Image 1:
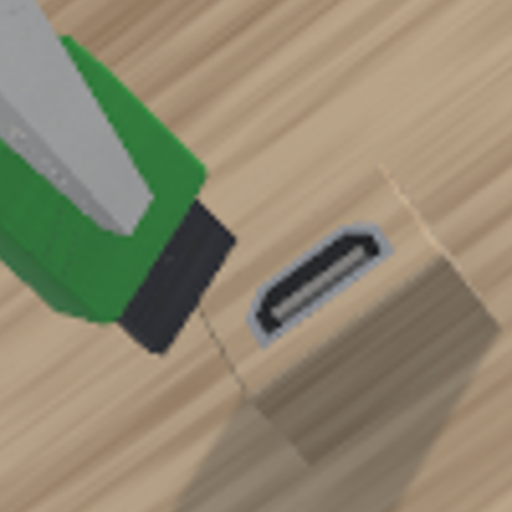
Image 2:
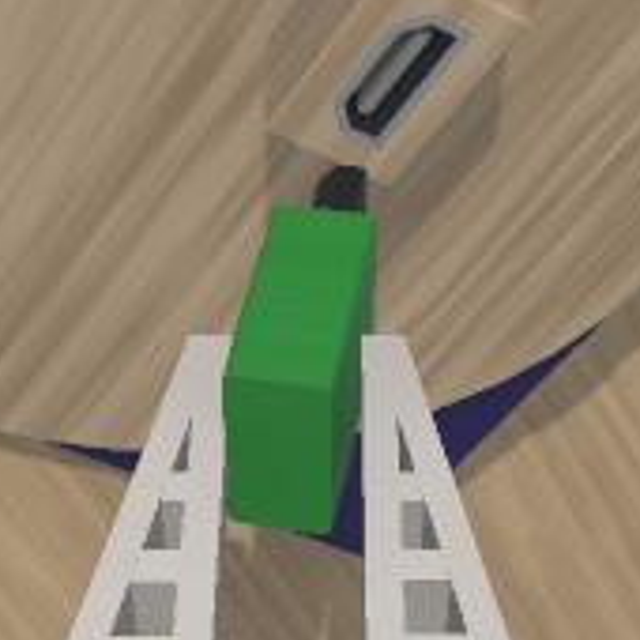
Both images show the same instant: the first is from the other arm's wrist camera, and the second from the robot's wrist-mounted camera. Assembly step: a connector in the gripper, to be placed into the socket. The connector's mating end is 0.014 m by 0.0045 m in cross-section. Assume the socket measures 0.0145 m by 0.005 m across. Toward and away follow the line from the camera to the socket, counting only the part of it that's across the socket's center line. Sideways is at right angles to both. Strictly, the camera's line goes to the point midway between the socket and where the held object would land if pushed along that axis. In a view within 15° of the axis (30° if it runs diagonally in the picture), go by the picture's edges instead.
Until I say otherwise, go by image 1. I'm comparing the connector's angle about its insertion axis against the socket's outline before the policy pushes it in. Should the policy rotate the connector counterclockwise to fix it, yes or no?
No.
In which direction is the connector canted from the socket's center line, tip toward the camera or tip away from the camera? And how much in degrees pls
Toward, 10°
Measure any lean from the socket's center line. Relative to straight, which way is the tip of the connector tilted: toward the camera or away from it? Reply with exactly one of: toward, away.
toward
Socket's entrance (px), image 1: (314, 278)
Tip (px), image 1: (188, 295)
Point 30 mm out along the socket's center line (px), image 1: (171, 116)
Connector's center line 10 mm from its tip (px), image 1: (128, 237)
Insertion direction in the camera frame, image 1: [0.61, 0.49, 0.62]
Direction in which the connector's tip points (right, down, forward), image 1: [0.68, 0.56, 0.47]
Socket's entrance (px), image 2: (393, 78)
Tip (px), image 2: (342, 220)
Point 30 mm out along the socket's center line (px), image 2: (401, 302)
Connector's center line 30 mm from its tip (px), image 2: (279, 452)
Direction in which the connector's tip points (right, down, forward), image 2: [0.16, -0.64, 0.75]
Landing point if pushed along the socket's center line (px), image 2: (342, 153)
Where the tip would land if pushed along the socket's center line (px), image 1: (234, 344)
